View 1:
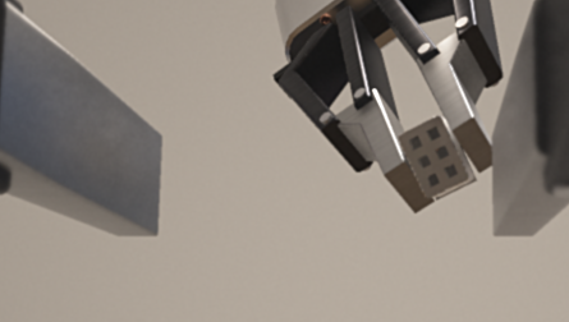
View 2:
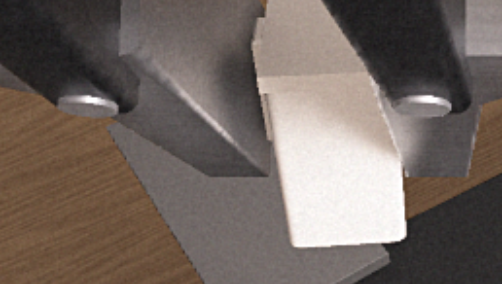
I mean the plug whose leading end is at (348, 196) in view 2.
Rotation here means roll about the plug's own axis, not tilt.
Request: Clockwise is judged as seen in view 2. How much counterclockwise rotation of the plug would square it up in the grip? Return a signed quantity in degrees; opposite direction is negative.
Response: -6.2
